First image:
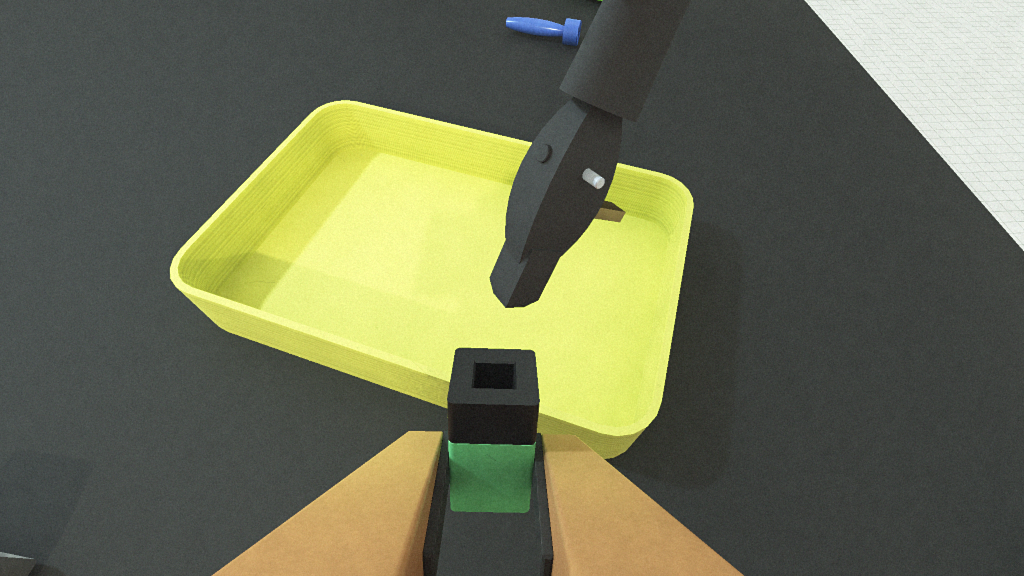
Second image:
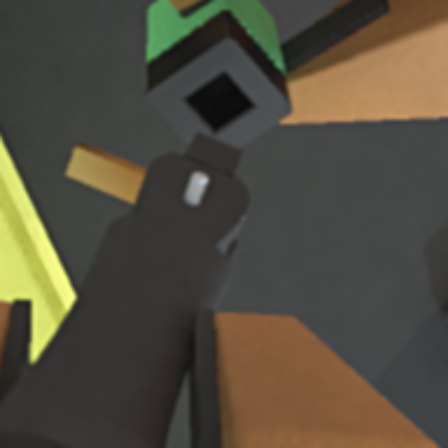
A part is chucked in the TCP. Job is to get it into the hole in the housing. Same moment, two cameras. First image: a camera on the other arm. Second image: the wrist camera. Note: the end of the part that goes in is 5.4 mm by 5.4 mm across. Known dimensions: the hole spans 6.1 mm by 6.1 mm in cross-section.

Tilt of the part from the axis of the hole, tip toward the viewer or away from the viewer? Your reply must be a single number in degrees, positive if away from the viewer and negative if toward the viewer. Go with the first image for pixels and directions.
+1

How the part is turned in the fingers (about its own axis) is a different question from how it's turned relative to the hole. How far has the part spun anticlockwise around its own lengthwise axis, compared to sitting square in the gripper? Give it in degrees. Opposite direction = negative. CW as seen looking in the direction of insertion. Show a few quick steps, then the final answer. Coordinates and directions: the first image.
Across its tip, its midline runs from (502, 293) to (514, 307)
Square in the fingers, that would run from (500, 293) to (517, 307)
So it's rolled about 16° clockwise
Answer: -16

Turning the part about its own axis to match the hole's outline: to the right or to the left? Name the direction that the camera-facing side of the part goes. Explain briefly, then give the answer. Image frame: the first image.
Across its tip, its midline runs from (502, 293) to (514, 307)
Matched to the hole, that would run from (508, 294) to (508, 306)
So it's rolled about 33° to the right
Answer: Left

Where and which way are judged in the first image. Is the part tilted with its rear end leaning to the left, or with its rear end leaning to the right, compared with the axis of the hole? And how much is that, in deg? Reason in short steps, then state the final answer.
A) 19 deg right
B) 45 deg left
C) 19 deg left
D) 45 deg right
Tip at (508, 300)
30 mm back along its center line: (608, 86)
If it were straight, that would be at (520, 64)
The difference has a component of 89.6 px to the right
At about 9.0 px/mm, that's 89.6 / 9.0 = 10.0 mm
Its rear end leans asin(10.0 / 30) = 19° that way, so its tip points to the left
Answer: A

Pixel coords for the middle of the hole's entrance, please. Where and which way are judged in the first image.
(494, 374)

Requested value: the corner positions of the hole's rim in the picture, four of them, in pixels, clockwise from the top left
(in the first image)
(475, 361), (513, 362), (514, 387), (473, 386)

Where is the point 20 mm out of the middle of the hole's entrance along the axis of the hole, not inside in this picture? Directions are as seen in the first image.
(498, 256)

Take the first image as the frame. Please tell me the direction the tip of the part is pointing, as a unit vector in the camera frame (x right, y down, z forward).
[-0.37, 0.81, 0.45]

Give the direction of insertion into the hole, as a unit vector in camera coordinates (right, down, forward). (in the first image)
[-0.05, 0.88, 0.48]

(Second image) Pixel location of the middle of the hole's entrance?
(219, 103)

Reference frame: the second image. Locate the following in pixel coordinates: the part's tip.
(214, 157)

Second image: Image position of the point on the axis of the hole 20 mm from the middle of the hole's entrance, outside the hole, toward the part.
(229, 203)

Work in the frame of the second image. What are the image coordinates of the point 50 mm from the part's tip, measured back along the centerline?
(99, 398)

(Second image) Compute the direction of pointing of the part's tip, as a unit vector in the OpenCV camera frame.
[0.21, -0.14, 0.97]

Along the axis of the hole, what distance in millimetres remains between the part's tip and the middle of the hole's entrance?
13.1 mm

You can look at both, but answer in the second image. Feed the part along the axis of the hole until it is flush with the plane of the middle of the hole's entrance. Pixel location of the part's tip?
(209, 95)

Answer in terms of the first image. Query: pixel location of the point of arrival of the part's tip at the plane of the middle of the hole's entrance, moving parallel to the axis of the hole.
(505, 373)

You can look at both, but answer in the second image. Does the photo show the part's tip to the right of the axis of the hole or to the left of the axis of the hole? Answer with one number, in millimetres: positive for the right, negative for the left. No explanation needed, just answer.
-1.1
